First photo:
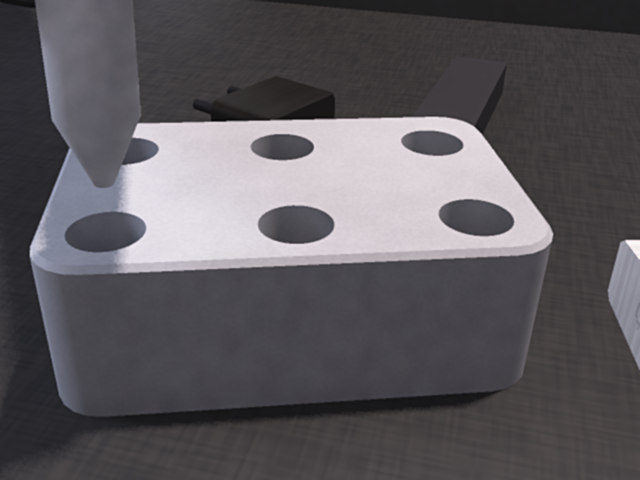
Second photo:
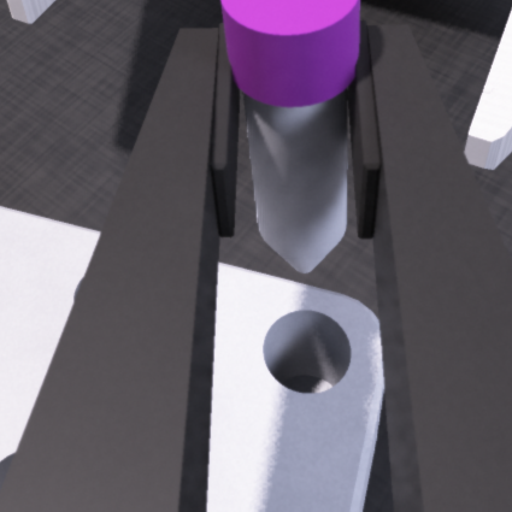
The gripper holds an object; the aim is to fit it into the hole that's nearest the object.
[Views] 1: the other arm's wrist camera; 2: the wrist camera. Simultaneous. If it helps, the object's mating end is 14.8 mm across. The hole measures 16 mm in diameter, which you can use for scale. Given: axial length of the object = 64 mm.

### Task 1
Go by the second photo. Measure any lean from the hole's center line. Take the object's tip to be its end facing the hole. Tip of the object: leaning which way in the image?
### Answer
Right

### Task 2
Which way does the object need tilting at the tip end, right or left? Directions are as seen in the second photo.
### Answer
Left

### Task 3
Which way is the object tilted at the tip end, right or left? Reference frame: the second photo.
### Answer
Right

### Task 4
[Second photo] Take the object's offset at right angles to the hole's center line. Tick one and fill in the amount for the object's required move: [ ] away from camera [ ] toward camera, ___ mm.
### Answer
Toward camera, 8.8 mm

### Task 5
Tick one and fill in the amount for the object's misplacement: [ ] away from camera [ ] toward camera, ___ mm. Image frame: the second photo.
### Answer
Away from camera, 8.8 mm

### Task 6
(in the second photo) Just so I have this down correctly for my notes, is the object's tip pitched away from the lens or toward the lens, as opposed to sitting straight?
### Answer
Toward
